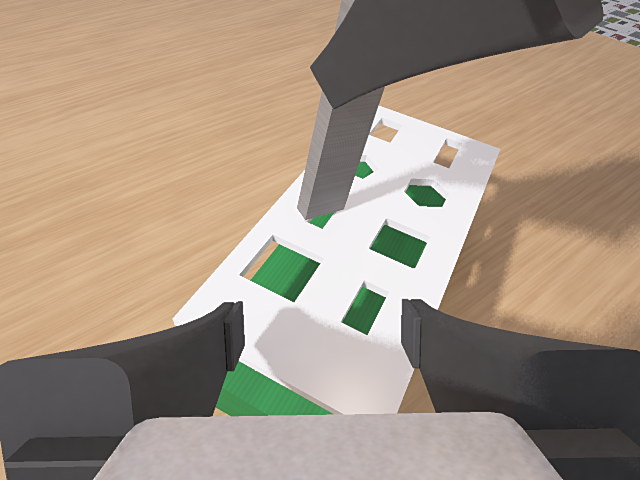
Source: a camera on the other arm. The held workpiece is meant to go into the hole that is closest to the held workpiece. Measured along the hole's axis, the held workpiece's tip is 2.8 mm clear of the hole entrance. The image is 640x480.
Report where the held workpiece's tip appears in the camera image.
(320, 208)
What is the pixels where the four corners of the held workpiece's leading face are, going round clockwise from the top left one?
(296, 207), (335, 197), (343, 209), (305, 220)
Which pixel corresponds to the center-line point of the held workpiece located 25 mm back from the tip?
(332, 166)
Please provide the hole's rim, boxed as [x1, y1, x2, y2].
[306, 193, 342, 227]
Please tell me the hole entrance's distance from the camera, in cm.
19.6 cm
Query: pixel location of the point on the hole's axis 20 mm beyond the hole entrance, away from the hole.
(329, 177)
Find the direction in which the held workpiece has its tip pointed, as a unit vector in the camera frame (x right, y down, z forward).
[-0.20, 0.64, 0.74]
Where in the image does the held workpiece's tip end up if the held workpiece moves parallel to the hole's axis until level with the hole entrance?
(320, 212)
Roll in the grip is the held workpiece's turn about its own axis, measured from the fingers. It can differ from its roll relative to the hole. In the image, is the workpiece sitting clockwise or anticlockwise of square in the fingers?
clockwise
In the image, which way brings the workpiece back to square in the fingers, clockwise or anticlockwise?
anticlockwise
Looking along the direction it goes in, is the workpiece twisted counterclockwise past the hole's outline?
No.
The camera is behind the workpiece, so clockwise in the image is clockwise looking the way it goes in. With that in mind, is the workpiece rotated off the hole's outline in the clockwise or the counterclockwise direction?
It's rotated off in the clockwise direction.
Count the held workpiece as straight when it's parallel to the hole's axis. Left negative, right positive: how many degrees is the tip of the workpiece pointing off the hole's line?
-6°
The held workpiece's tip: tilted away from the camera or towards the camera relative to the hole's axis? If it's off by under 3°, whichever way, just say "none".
none
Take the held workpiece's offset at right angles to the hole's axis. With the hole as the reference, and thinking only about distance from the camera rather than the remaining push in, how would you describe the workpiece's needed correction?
Further from the camera
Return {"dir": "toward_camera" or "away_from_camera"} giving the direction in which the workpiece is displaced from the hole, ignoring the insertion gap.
{"dir": "toward_camera"}
